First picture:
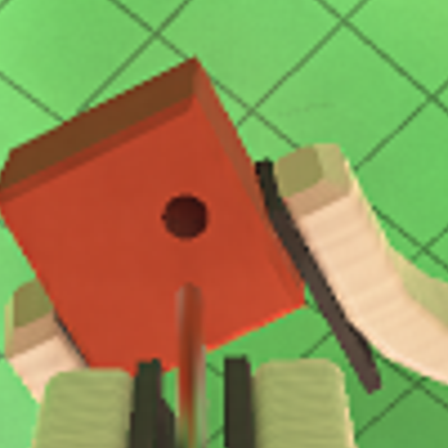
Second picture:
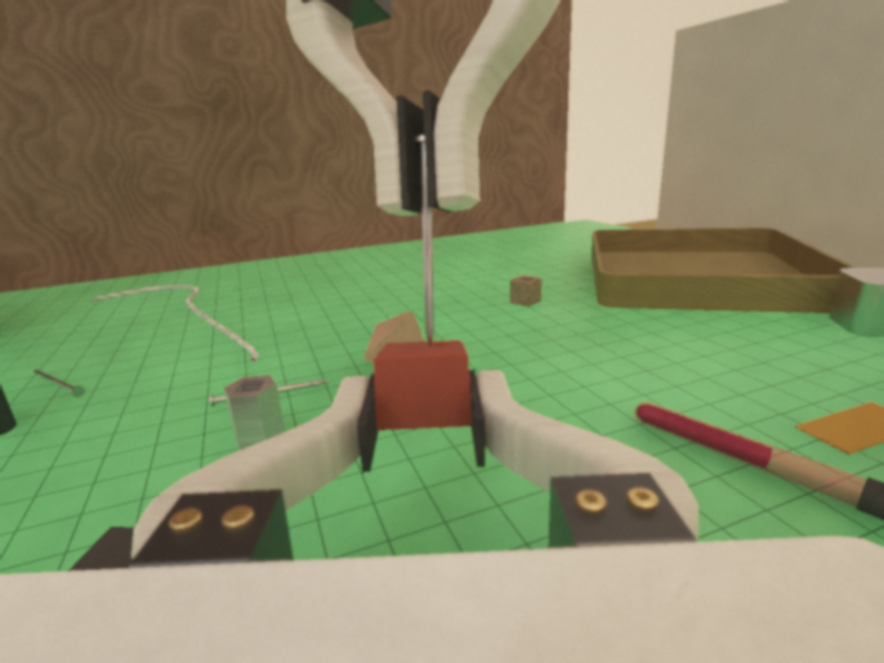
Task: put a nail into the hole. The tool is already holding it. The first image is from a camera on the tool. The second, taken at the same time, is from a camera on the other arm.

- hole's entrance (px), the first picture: [185, 217]
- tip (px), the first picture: [189, 283]
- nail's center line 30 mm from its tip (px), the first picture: [192, 398]
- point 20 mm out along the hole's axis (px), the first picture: [181, 282]
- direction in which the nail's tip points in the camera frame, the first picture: [-0.05, -0.34, 0.94]
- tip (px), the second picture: [430, 347]
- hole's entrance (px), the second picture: [441, 344]
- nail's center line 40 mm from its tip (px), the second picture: [426, 198]
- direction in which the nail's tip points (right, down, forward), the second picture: [0.02, 0.99, 0.11]
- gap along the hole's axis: 0 mm
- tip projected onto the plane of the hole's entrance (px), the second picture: [430, 348]
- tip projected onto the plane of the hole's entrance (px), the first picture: [189, 282]
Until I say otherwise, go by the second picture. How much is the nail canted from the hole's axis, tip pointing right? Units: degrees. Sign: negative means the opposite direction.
-1
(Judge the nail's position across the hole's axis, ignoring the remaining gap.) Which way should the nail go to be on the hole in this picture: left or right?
right
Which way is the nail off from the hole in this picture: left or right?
left
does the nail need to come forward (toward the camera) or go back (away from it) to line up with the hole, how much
back, 7 mm
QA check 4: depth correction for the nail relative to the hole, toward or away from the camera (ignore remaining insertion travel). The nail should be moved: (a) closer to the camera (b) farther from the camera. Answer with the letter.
b
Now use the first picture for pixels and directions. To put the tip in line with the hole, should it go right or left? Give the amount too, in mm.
left, 1 mm
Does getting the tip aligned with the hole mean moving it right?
no
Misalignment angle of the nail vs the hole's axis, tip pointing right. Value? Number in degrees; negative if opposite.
-1
